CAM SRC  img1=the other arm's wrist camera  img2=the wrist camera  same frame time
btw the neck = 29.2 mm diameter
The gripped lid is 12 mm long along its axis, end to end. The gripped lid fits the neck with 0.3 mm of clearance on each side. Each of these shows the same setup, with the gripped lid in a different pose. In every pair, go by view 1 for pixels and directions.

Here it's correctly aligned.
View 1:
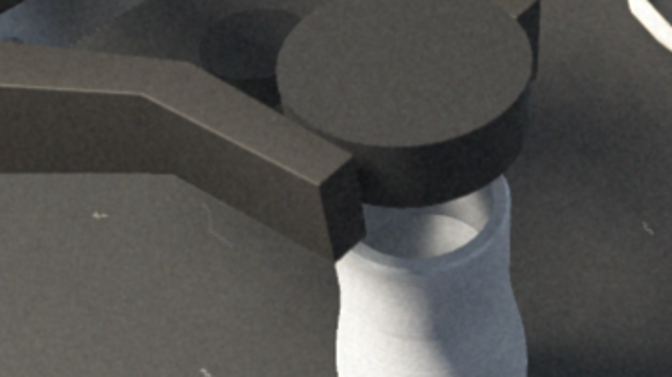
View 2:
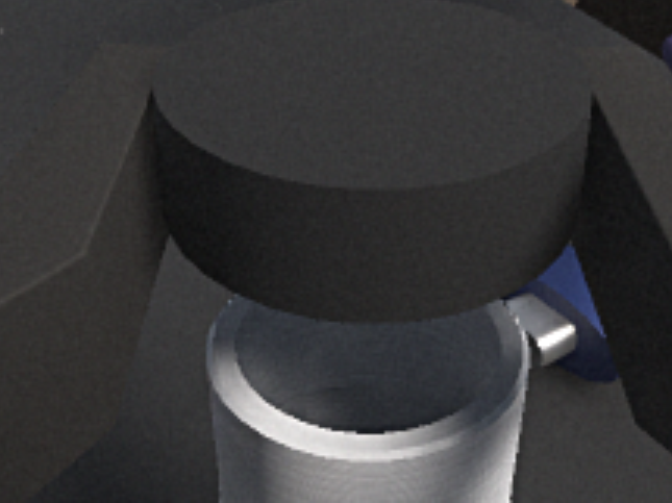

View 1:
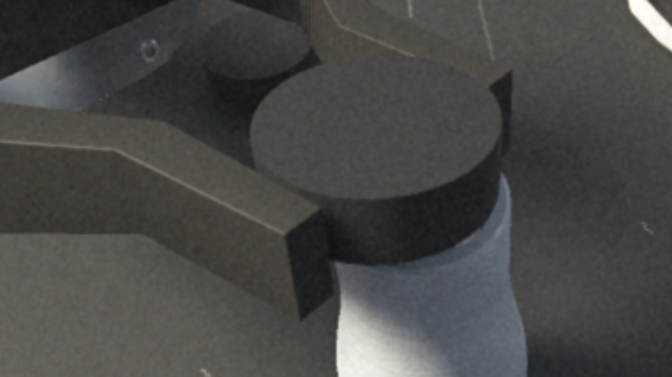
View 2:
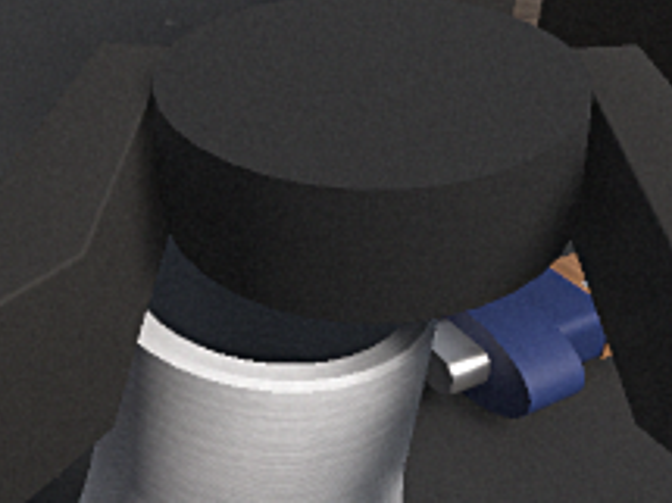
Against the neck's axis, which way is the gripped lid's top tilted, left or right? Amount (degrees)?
right, 2°

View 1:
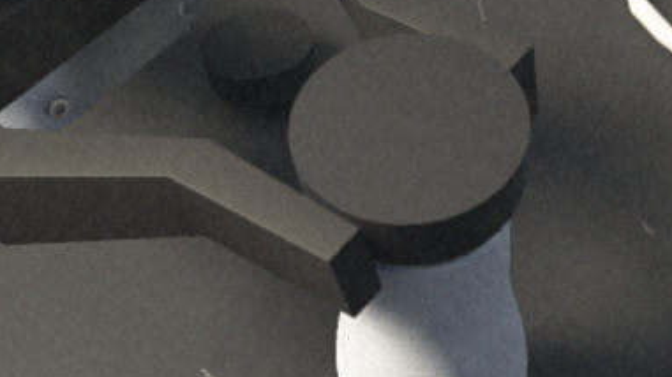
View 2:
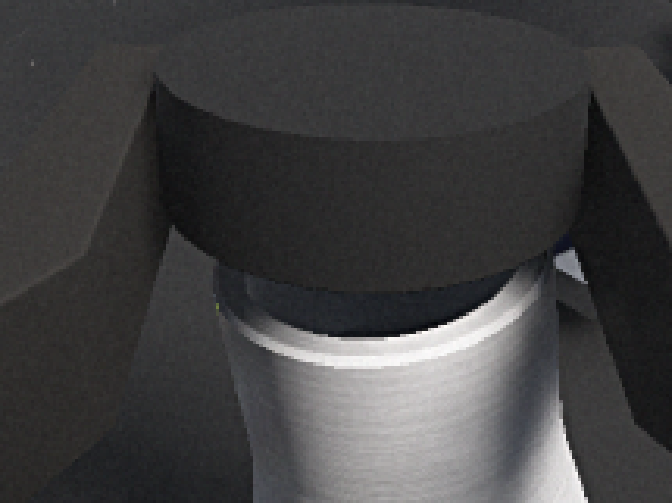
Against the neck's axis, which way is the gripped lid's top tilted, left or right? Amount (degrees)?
left, 1°

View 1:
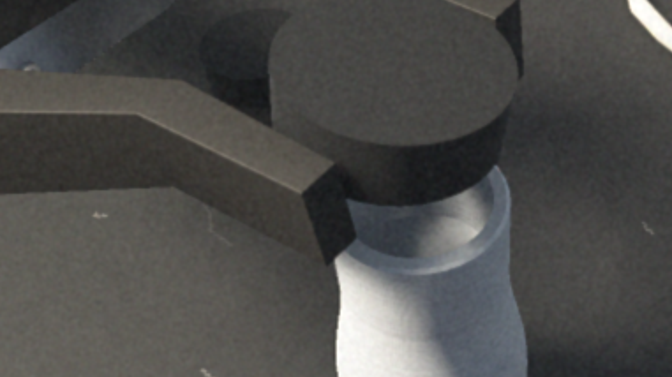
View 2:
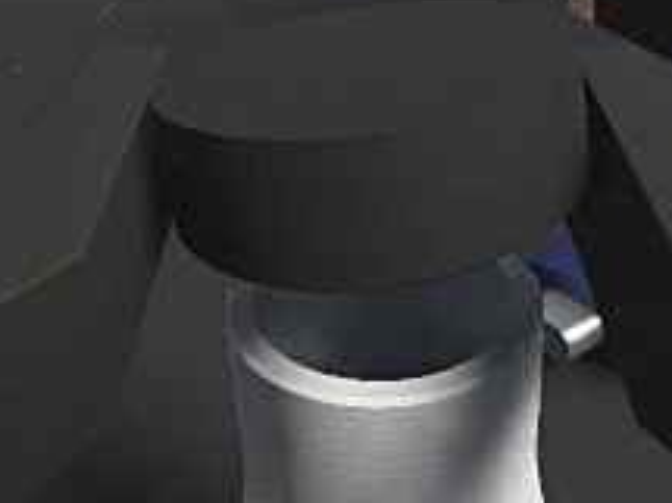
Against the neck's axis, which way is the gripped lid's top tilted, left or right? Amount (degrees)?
right, 8°

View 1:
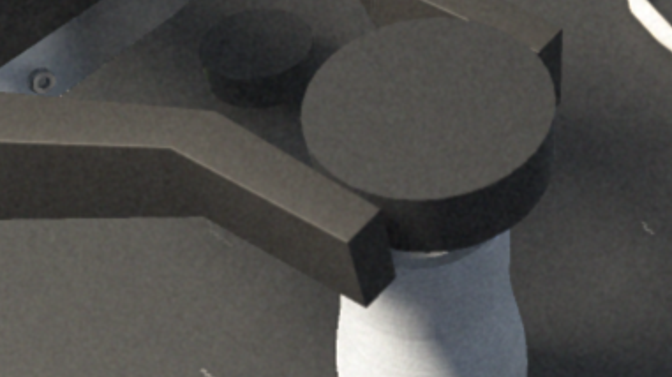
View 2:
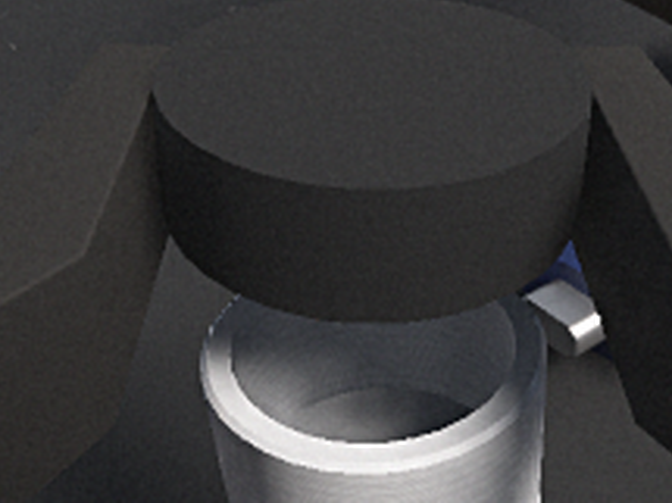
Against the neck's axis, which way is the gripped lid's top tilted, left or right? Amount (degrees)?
left, 3°
